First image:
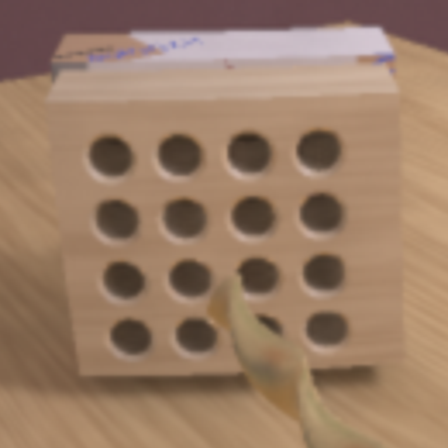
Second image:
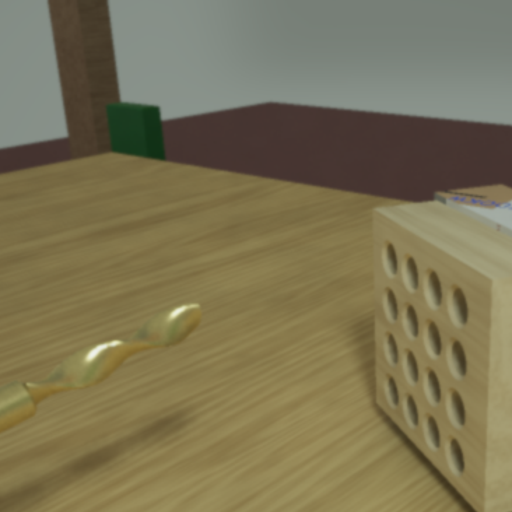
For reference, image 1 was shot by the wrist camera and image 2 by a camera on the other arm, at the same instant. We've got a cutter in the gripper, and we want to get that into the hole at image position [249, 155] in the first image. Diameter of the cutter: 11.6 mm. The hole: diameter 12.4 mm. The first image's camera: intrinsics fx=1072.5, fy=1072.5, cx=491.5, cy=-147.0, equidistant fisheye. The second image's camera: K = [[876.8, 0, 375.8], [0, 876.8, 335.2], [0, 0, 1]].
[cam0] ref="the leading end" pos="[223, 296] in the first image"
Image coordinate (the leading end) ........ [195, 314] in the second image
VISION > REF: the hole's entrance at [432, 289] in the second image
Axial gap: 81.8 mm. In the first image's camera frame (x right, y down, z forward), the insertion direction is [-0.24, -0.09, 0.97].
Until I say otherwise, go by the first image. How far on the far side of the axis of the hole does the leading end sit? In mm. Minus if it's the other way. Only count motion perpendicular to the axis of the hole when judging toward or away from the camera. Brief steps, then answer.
The first image: leading end at [223, 296], hole at [249, 155]
The second image: leading end at [195, 314], hole at [432, 289]
Let g be the gap along the axis, d the offset away from the first image's camera, and s the offset to the right in the first image
s ≈ -7.4 mm
In the first image it looks 28.3 mm out along the axis: 0.36 g + 0.93 d + 0.03 s = 28.3
In the second image it looks 77.1 mm out along the axis: 0.91 g + 0.16 d - 0.38 s = 77.1
Solving: g = 81.8 mm, d = -1.0 mm
Answer: -1.0
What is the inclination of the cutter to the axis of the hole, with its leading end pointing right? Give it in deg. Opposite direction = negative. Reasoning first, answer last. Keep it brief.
Leading end at [223, 296]
30 mm back along its center line: [291, 384]
If it were straight, that would be at [226, 376]
The difference has a component of 64.5 px right
At about 5.66 px/mm, that's 64.5 / 5.66 = 11.4 mm
Its rear end leans asin(11.4 / 30) = 22° that way, so its leading end points left
Answer: -22
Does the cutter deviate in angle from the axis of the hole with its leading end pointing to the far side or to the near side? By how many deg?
8° to the near side
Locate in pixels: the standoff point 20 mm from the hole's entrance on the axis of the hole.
[251, 183]
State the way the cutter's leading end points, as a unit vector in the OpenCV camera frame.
[-0.58, -0.22, 0.78]
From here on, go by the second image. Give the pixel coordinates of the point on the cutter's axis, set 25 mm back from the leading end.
[129, 347]
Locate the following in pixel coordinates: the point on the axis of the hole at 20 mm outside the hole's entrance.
[379, 297]
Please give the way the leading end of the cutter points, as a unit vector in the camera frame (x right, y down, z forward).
[0.70, -0.41, 0.58]
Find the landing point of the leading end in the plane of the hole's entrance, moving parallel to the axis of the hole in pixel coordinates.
[423, 279]
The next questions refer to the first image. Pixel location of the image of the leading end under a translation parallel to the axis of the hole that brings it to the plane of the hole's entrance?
[222, 151]
